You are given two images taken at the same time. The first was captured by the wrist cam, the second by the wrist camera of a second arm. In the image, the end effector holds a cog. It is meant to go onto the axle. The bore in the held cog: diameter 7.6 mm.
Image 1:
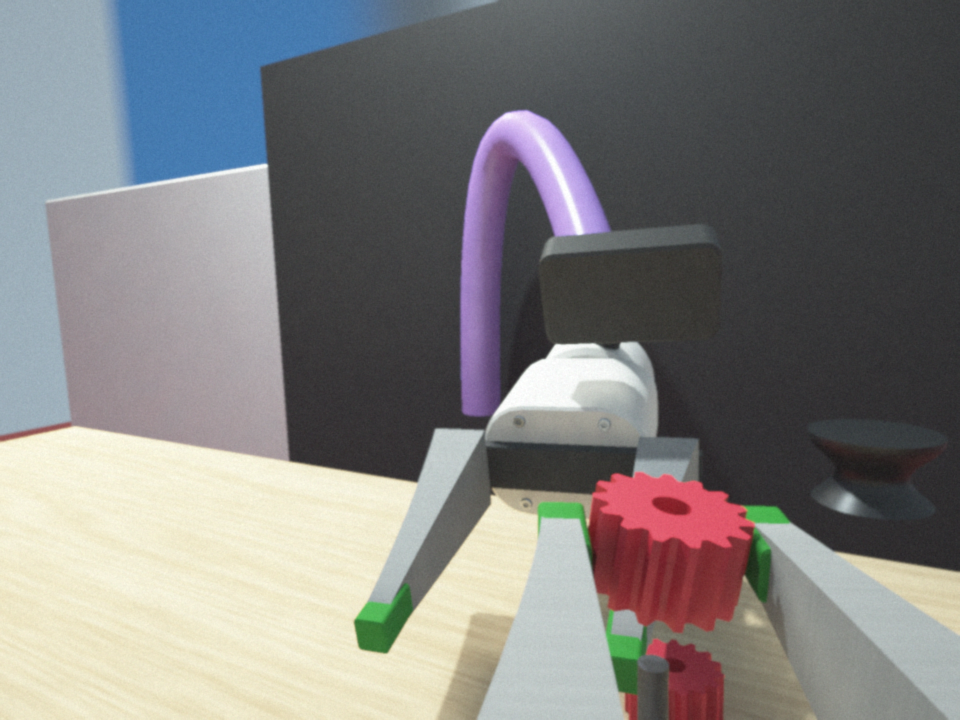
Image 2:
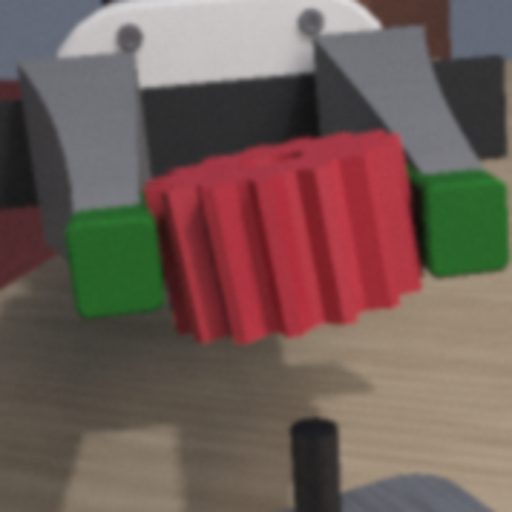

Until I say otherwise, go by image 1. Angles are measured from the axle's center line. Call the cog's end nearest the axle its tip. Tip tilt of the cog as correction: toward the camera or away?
As correction, the tip should be tilted 5° toward the camera.

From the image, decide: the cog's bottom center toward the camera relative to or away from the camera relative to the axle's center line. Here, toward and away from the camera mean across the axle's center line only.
Away

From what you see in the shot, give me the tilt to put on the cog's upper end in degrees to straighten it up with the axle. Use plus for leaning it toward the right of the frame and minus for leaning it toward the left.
-9°

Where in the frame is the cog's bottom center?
(657, 582)

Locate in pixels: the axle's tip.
(652, 663)

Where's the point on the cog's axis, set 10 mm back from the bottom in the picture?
(665, 537)

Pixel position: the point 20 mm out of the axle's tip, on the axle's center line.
(653, 568)

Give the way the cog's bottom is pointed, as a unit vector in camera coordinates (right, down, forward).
[-0.09, 0.96, 0.26]

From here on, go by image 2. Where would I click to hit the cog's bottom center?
(300, 301)

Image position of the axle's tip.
(314, 427)

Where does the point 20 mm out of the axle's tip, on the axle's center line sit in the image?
(305, 273)

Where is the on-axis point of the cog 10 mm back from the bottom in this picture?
(283, 218)

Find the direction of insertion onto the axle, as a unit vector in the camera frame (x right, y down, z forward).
[0.04, 0.92, 0.39]

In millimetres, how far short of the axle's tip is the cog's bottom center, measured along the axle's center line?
16.7 mm

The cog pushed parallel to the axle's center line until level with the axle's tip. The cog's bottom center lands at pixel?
(307, 430)

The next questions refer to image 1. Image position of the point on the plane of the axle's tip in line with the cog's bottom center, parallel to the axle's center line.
(656, 661)

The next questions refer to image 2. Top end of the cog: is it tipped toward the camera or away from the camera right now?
away

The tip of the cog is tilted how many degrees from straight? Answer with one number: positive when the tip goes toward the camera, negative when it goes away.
+6°
